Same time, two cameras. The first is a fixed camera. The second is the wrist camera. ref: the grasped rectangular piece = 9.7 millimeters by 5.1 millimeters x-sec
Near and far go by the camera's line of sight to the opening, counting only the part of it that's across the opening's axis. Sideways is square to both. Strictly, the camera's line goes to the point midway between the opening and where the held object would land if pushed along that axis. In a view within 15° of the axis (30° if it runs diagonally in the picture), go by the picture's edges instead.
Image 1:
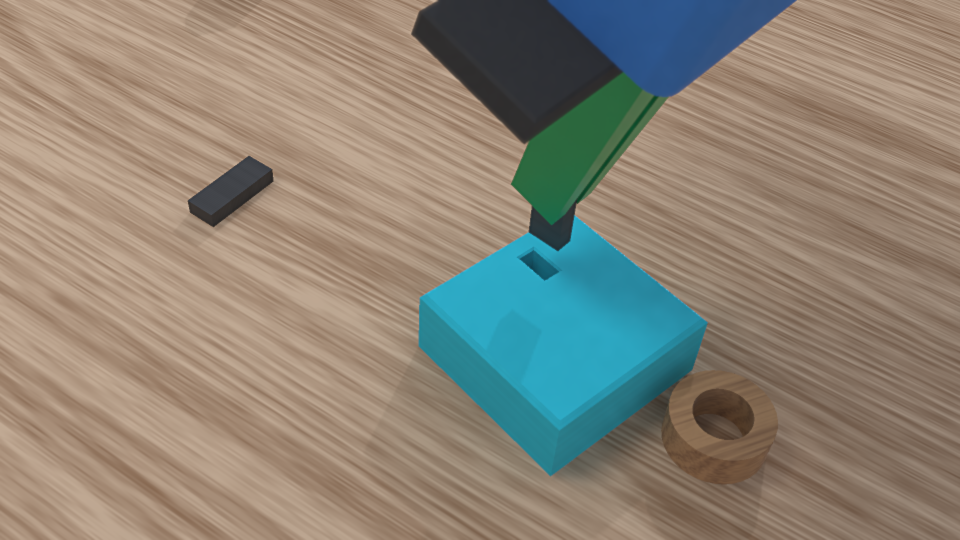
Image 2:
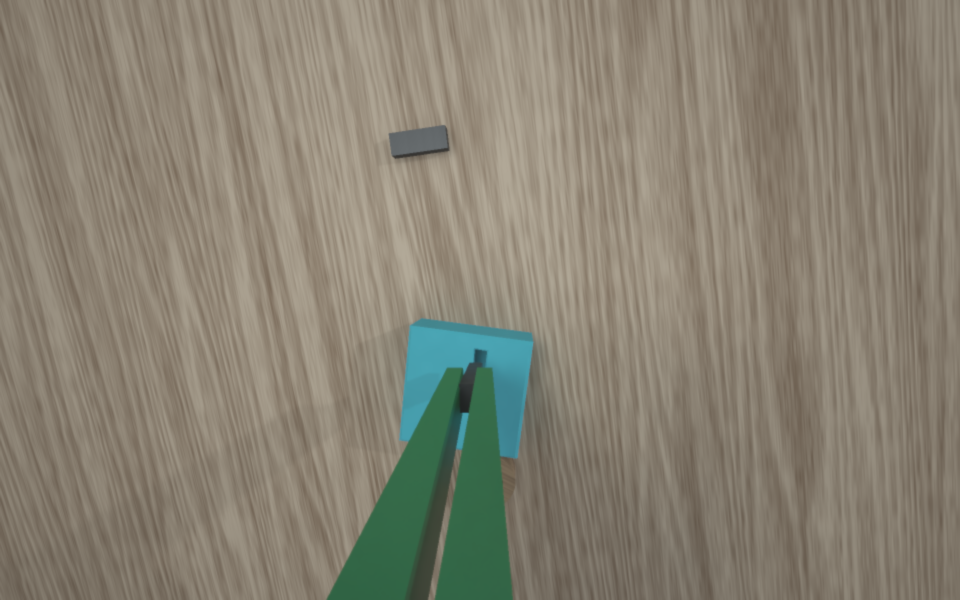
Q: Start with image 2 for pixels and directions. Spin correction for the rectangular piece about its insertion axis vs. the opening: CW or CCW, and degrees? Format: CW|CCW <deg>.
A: CW 8
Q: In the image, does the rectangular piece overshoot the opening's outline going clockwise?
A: No.
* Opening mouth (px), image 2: (479, 361)
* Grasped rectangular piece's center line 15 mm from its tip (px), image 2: (471, 387)
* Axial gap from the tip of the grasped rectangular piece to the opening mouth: 11.8 mm
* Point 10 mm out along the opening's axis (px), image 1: (543, 237)
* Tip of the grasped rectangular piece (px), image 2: (476, 374)
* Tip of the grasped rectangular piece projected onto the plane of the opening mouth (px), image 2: (479, 366)
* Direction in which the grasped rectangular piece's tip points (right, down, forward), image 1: [-0.05, 0.67, 0.74]
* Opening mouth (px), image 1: (539, 263)
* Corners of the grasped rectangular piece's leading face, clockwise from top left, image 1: (528, 232), (540, 222), (570, 241), (557, 251)
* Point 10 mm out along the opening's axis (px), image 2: (476, 368)
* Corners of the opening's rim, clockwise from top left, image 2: (474, 349), (487, 351), (484, 374), (471, 372)
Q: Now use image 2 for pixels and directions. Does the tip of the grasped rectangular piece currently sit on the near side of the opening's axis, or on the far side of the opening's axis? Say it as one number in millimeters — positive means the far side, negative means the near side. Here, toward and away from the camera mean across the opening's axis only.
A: +1.9
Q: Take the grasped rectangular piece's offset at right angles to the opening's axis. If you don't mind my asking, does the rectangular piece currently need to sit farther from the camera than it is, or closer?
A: closer
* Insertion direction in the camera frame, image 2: [0.09, -0.12, 0.99]
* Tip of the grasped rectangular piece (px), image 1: (549, 236)
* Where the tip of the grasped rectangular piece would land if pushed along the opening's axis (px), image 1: (544, 267)
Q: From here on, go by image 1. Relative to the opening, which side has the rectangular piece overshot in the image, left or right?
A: Right
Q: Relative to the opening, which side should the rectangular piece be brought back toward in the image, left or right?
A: Left
